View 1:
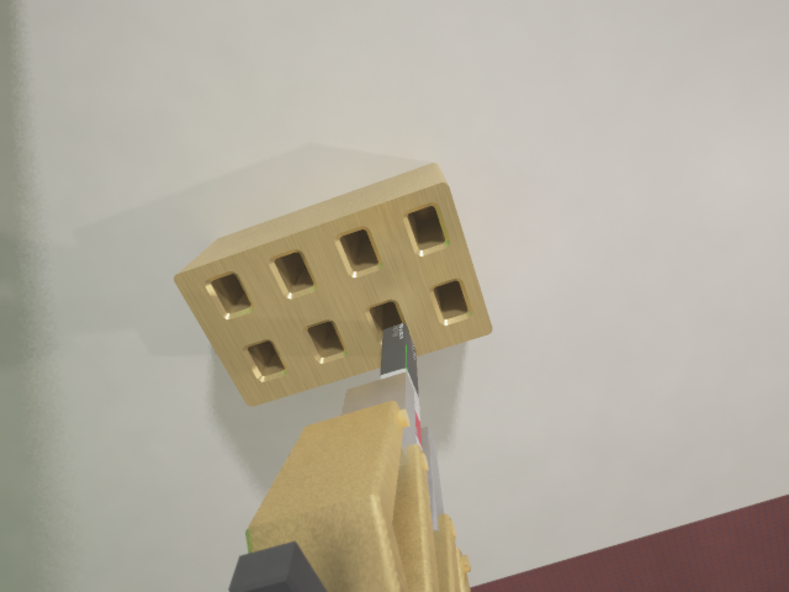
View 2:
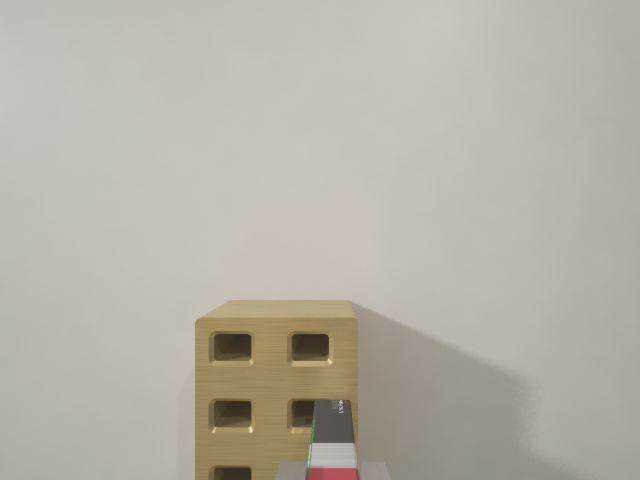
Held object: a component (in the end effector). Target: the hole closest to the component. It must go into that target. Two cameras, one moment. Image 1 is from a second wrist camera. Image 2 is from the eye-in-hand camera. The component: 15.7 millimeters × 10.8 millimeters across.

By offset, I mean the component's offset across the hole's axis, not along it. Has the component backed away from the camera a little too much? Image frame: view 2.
No
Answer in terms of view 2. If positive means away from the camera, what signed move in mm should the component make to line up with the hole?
+2.9 mm
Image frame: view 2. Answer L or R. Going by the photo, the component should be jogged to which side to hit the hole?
L
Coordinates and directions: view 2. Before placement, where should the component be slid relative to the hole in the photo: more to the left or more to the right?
It should be slid more to the left.
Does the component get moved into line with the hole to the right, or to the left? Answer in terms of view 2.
left
